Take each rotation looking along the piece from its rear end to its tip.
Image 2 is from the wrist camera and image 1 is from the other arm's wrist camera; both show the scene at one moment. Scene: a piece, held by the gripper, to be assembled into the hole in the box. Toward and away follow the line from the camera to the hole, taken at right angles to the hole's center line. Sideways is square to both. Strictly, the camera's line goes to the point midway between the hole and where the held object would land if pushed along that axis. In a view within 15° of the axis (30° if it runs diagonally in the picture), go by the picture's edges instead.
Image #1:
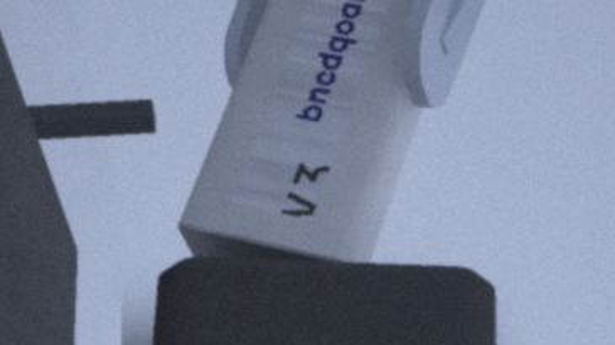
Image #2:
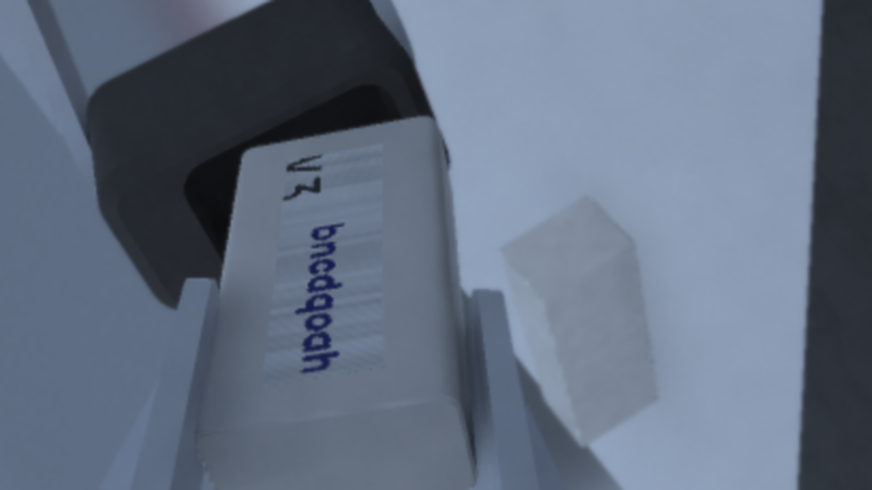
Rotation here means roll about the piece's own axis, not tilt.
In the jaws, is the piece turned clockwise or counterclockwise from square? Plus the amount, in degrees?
Counterclockwise, 15°

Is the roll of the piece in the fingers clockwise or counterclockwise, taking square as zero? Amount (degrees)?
Counterclockwise, 15°
